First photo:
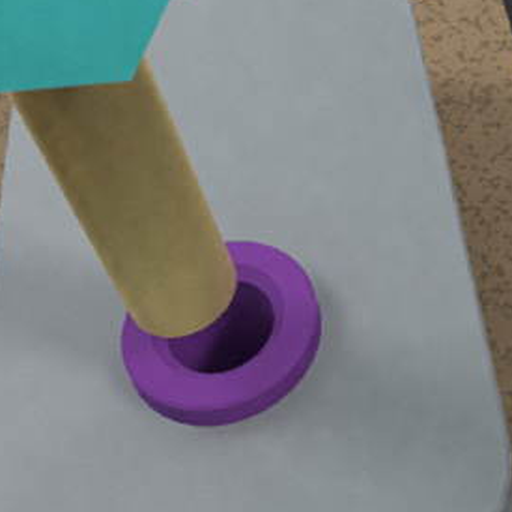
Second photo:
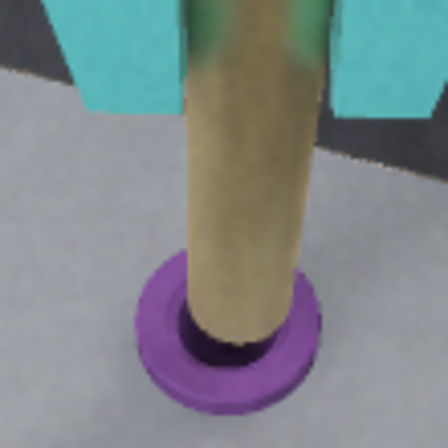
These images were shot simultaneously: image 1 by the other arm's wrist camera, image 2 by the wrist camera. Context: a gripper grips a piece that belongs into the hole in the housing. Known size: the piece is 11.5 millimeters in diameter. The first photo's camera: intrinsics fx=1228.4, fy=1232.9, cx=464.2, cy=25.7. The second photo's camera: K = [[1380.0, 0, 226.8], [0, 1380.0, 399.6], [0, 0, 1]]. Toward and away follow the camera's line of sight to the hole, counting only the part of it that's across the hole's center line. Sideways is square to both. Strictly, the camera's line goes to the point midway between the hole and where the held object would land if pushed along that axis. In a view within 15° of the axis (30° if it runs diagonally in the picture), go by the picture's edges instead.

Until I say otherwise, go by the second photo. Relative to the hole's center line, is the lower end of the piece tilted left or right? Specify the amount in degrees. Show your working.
Lower end at (239, 296)
30 mm back along its center line: (250, 143)
If it were straight, that would be at (239, 133)
The difference has a component of 10.2 px right
At about 11.06 px/mm, that's 10.2 / 11.06 = 0.9 mm
Its top leans asin(0.9 / 30) = 2° that way, so its lower end points left
Answer: left, 2°
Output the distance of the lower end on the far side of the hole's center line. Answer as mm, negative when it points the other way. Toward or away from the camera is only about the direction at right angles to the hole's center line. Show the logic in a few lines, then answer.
The second photo: lower end at (239, 296), hole at (227, 317)
The first photo: lower end at (182, 288), hole at (218, 318)
Let g be the gap along the axis, d the offset away from the second photo's camera, and s the offset to the right in the second photo
s ≈ 1.3 mm
In the second photo it looks 2.3 mm out along the axis: 0.48 g + 0.88 d - 0.01 s = 2.3
In the first photo it looks 4.4 mm out along the axis: 0.6 g + 0.04 d - 0.8 s = 4.4
Solving: g = 9.2 mm, d = -2.4 mm
Answer: -2.4
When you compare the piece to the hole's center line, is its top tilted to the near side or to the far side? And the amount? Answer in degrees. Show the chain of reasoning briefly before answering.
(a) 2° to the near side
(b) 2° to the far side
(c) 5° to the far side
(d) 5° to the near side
If it were straight, the piece would be seen about 29° from end-on
It's seen about 27° from end-on
Its top leans 29 - 27 = 2° to the near side, so its lower end points to the far side
Answer: a
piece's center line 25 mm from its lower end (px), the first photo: (108, 136)
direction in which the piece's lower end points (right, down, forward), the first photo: [0.10, 0.69, 0.71]
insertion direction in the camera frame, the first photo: [0.08, 0.73, 0.68]
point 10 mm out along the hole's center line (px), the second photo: (227, 274)
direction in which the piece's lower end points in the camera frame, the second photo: [-0.02, 0.39, 0.92]
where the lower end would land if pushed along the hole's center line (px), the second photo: (239, 335)
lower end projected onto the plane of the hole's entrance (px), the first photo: (202, 337)
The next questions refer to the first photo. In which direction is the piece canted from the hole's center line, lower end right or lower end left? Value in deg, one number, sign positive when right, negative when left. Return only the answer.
2
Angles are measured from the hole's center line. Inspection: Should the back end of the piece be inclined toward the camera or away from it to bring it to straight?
The back end should be inclined 2° away from the camera.
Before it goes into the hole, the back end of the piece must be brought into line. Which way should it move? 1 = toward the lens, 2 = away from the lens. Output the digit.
2
